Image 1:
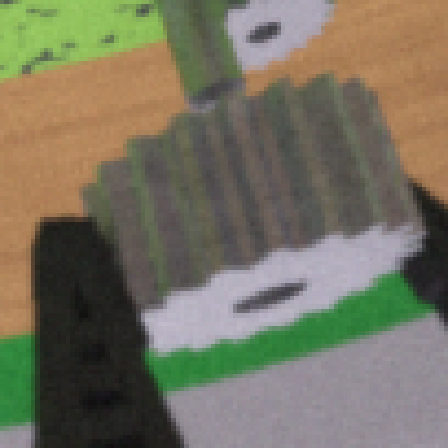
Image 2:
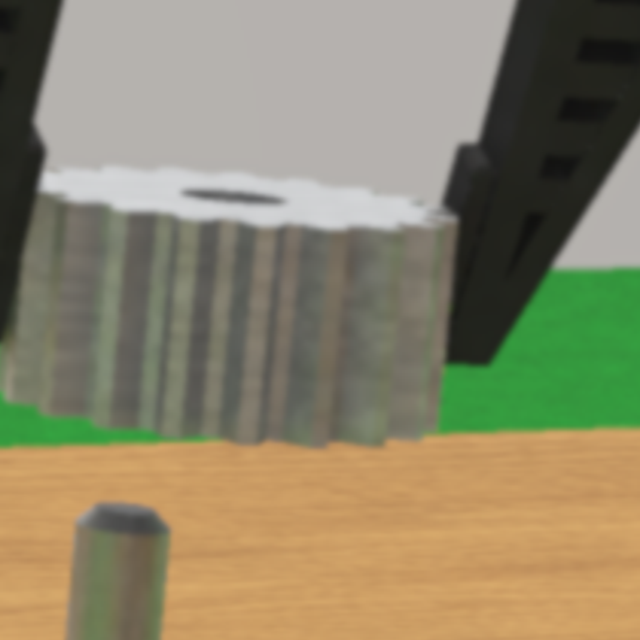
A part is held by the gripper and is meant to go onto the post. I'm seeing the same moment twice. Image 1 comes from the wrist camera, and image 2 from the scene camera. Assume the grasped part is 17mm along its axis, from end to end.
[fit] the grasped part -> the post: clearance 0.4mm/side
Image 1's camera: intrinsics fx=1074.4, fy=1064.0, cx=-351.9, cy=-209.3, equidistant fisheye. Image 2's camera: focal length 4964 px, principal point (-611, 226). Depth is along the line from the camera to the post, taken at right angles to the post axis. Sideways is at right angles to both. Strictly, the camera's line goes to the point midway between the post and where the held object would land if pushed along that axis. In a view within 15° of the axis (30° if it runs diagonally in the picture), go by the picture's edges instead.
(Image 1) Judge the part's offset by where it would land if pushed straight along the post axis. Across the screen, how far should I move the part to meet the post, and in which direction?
0.6 mm to the right
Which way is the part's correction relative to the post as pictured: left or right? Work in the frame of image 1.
Right
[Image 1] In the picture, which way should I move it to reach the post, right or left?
right
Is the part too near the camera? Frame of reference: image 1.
Yes
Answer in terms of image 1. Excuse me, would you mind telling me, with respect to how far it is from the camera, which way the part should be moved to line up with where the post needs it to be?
Farther from the camera
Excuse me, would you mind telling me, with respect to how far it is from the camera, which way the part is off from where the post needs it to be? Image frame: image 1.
Too near the camera
